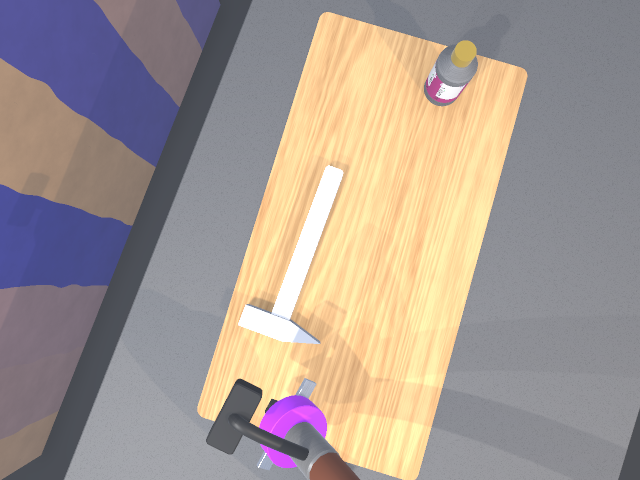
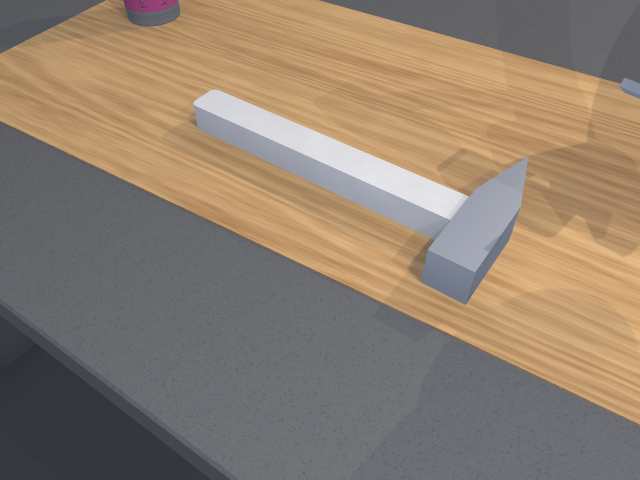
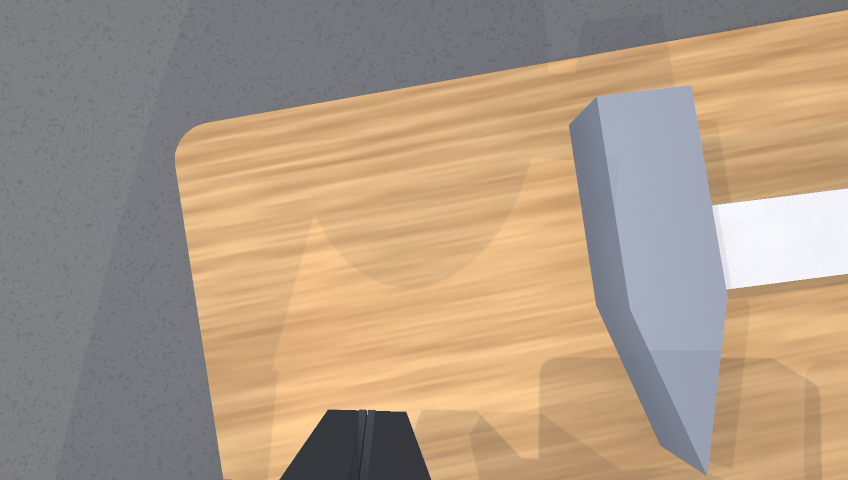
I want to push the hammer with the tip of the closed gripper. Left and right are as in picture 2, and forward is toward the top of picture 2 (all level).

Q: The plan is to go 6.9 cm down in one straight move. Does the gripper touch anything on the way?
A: Yes.
